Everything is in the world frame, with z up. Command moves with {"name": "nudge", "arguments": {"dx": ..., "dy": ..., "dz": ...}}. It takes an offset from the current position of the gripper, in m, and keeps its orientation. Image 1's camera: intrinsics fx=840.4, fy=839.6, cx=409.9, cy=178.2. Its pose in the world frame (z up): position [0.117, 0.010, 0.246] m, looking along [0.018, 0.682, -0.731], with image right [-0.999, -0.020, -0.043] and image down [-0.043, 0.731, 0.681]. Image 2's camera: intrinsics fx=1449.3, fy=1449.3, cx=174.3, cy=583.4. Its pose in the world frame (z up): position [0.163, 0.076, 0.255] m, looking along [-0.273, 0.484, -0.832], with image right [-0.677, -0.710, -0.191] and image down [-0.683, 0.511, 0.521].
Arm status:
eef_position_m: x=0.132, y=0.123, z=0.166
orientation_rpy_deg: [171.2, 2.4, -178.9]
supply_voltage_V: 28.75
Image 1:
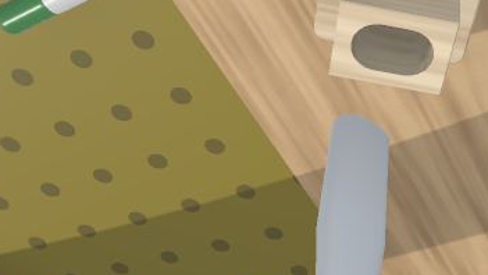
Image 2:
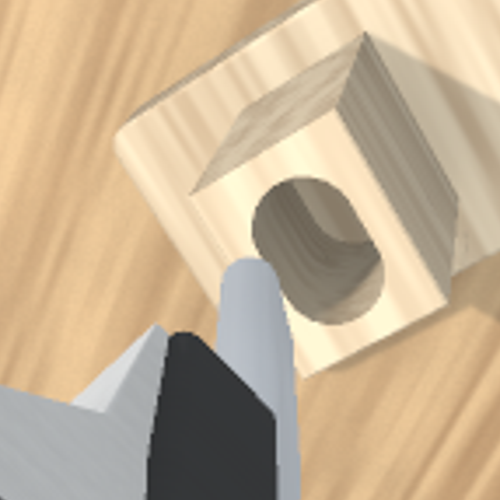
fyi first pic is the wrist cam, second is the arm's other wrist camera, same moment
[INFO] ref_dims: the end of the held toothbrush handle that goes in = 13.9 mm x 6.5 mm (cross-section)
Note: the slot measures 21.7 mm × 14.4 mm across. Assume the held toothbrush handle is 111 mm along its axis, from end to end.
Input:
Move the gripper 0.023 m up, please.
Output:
{"name": "nudge", "arguments": {"dx": 0.000, "dy": 0.000, "dz": 0.023}}
